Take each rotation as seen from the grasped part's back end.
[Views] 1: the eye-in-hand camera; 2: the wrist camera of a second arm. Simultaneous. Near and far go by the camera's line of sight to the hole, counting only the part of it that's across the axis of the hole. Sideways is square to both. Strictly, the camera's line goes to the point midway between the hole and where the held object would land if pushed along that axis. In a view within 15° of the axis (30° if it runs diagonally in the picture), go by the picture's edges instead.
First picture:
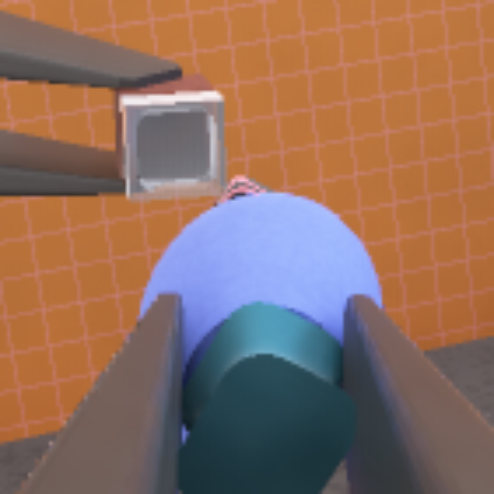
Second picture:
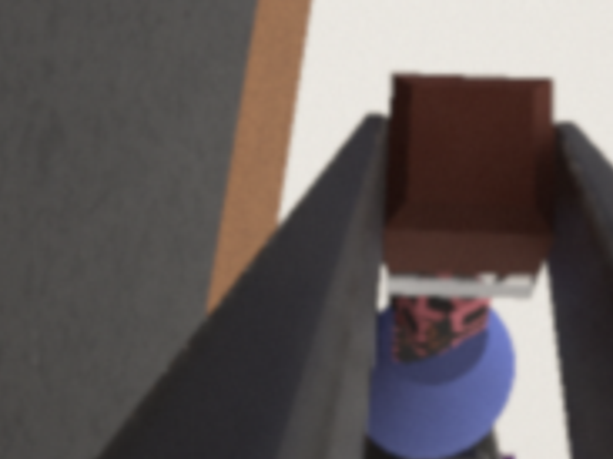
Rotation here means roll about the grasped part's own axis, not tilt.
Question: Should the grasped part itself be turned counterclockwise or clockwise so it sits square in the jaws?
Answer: Counterclockwise
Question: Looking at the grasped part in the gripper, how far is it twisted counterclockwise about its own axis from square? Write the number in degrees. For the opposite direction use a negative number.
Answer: -28.7
